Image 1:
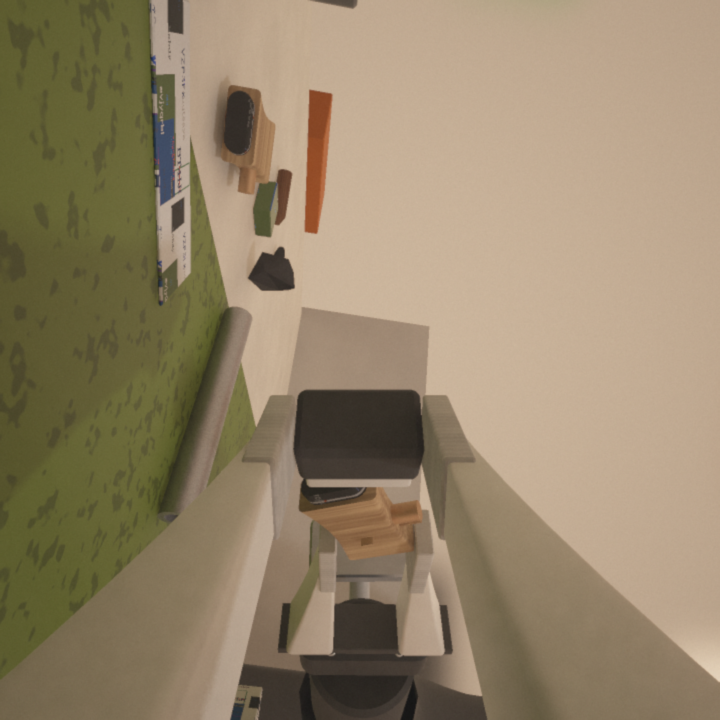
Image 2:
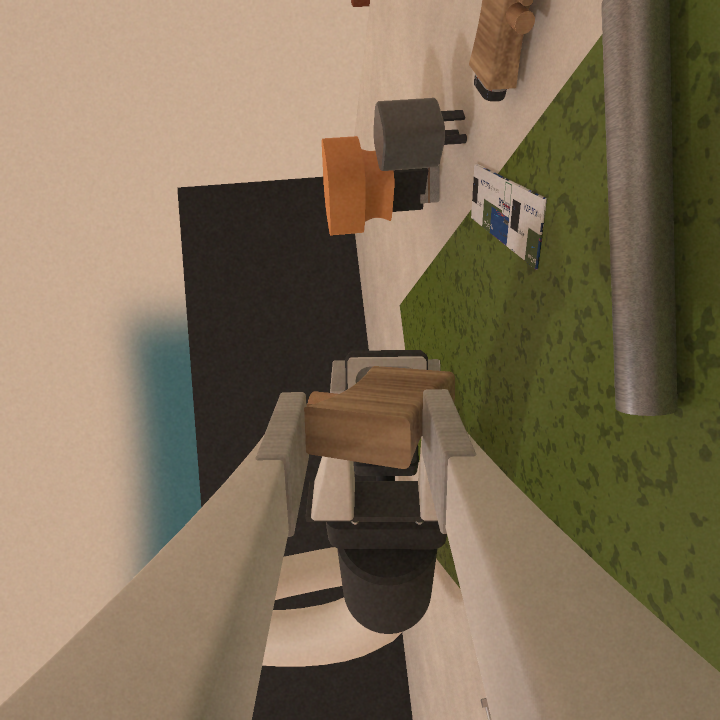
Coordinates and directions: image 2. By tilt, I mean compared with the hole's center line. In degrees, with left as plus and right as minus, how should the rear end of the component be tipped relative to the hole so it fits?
-20.8°
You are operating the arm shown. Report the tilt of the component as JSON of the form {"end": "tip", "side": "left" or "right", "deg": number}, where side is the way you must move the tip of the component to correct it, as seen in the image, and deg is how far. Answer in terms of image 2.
{"end": "tip", "side": "left", "deg": 20.8}
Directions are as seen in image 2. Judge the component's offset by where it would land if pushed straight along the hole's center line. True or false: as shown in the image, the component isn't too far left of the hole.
True
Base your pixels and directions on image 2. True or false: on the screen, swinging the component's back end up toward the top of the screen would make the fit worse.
False
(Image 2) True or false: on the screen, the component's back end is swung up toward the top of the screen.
False
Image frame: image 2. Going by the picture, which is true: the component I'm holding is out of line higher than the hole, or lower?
higher
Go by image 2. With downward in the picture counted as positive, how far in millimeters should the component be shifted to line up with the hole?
+2.4 mm
